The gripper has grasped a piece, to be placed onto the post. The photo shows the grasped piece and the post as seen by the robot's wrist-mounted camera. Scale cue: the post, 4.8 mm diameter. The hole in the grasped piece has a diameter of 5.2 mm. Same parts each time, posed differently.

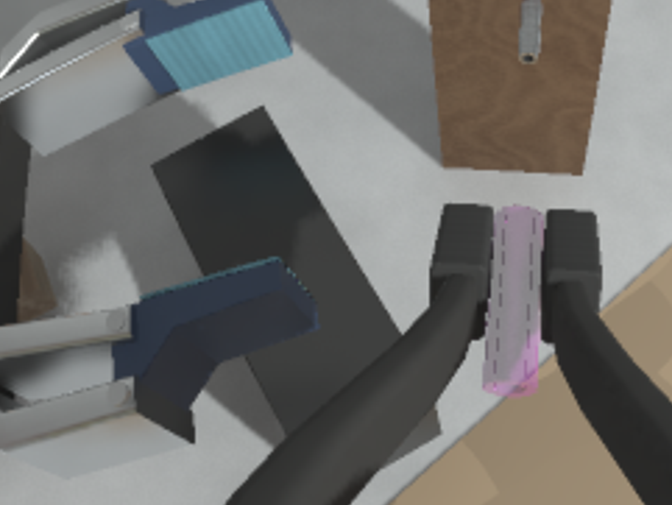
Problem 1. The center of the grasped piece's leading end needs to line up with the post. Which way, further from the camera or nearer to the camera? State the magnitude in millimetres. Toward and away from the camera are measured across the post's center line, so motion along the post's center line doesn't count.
0.0 mm
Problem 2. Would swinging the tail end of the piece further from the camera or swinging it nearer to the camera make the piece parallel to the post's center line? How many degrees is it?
0°
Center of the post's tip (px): (528, 58)
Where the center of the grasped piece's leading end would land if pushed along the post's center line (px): (528, 58)

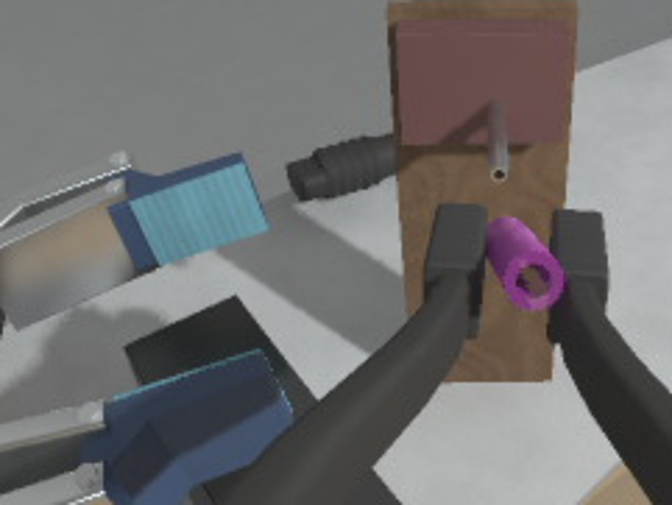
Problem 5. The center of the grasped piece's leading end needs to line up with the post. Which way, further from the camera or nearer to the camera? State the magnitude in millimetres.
Further, 5.9 mm
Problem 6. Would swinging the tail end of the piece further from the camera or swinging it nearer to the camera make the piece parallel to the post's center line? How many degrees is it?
Further, 27°
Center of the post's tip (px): (498, 174)
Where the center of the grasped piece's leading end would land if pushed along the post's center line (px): (500, 150)

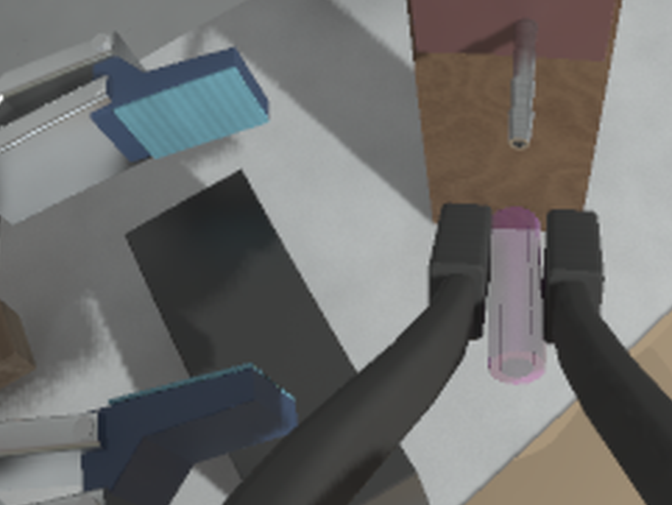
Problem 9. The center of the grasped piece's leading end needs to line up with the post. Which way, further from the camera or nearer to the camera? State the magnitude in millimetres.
Nearer, 4.3 mm
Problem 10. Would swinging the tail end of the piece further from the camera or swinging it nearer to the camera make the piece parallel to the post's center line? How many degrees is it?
Further, 17°
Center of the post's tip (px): (519, 143)
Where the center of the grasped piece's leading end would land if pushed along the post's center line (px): (518, 156)

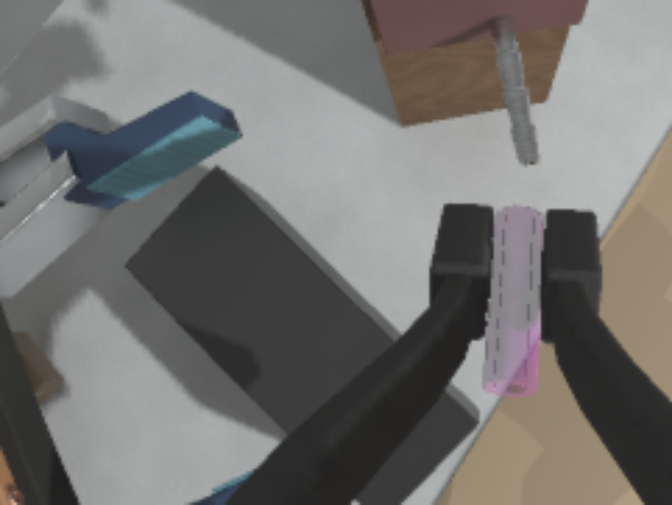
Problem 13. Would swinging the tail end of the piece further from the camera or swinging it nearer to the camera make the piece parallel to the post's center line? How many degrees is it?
Further, 22°
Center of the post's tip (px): (529, 163)
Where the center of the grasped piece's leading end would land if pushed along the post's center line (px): (509, 163)

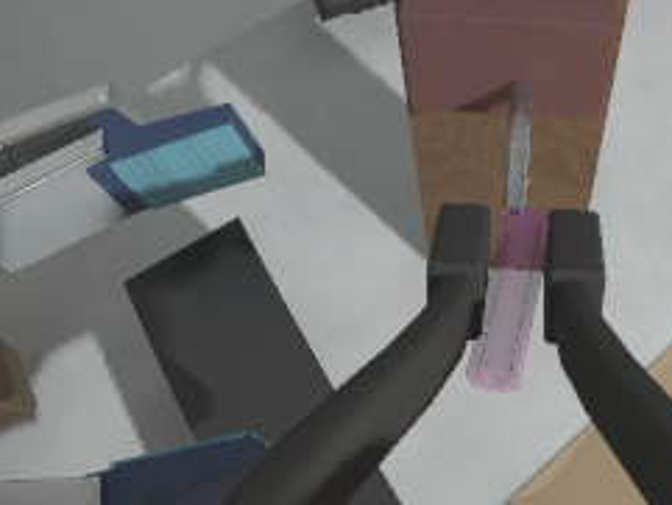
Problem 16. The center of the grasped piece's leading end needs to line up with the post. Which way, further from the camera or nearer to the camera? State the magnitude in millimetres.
Further, 2.9 mm
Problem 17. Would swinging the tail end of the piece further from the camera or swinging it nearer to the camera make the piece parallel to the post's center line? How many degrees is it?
Further, 6°
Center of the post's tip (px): (513, 211)
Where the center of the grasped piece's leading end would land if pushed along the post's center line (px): (528, 204)

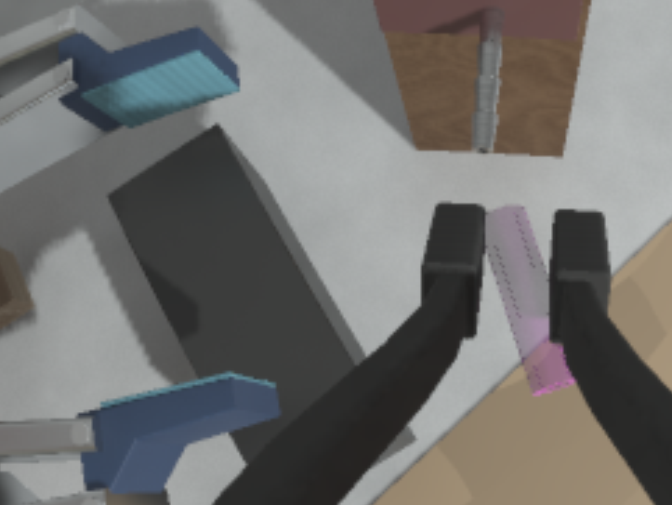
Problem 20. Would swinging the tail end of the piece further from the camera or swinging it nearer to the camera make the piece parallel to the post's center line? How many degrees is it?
Further, 3°
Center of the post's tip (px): (482, 150)
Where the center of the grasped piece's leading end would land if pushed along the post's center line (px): (504, 151)

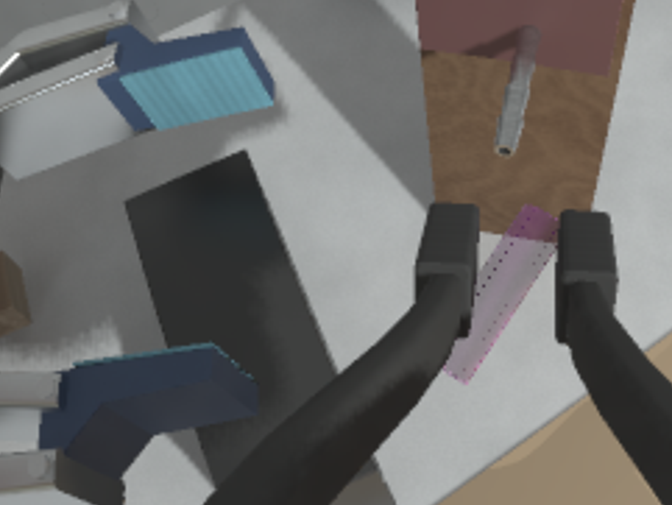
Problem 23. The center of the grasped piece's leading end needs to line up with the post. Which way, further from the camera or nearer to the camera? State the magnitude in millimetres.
Nearer, 2.9 mm
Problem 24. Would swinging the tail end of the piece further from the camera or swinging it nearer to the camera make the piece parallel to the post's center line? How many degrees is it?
Nearer, 13°
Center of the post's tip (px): (504, 151)
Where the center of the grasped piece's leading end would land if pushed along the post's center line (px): (554, 169)

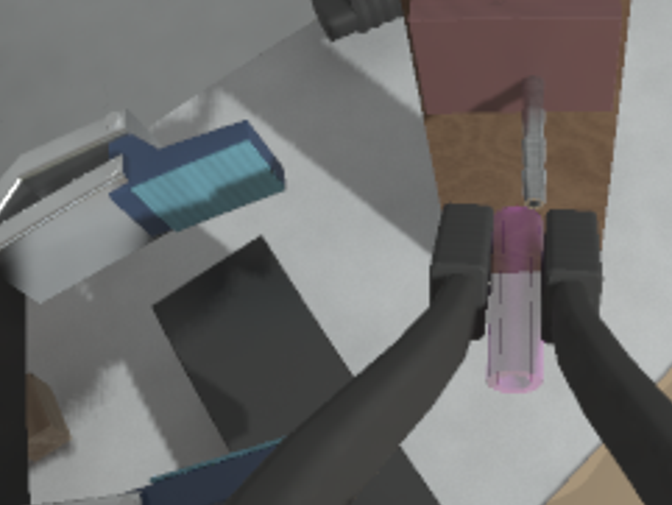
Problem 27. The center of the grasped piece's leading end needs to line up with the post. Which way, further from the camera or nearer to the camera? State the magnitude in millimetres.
Further, 4.0 mm
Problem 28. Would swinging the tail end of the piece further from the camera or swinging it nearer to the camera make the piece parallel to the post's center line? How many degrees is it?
Further, 6°
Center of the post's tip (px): (534, 203)
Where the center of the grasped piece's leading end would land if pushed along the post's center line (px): (517, 192)
